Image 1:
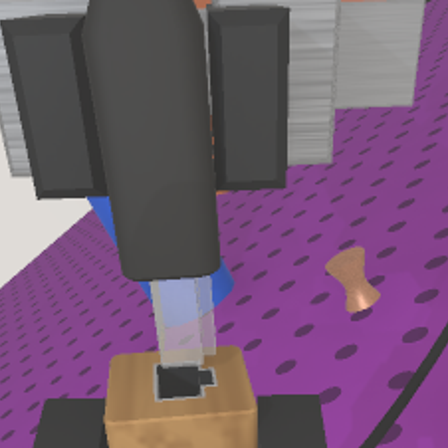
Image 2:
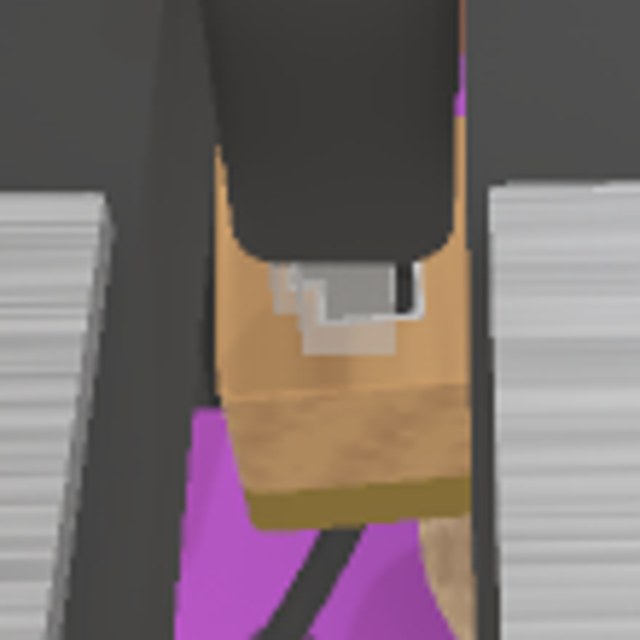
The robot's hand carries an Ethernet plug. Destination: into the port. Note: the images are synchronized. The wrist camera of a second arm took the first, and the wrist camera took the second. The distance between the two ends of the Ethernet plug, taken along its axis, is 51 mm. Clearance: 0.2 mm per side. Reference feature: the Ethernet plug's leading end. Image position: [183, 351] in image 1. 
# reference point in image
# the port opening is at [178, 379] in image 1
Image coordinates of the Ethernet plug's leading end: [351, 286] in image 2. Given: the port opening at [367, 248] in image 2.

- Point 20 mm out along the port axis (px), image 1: [166, 257]
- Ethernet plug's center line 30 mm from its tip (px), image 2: [337, 29]
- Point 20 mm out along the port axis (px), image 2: [352, 93]
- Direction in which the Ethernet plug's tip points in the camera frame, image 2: [-0.02, 0.64, 0.77]
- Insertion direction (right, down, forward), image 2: [0.01, 0.63, 0.78]
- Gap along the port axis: 2.7 mm
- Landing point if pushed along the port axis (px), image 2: [353, 304]
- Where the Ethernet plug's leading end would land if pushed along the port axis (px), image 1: [184, 365]
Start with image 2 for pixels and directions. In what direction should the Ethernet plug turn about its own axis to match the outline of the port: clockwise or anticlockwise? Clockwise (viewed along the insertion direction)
Anticlockwise
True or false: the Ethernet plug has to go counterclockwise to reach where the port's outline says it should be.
True.
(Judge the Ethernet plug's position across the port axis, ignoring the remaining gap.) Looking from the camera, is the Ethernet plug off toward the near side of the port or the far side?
Near side
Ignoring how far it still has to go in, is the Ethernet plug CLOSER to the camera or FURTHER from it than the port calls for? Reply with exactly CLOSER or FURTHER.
CLOSER
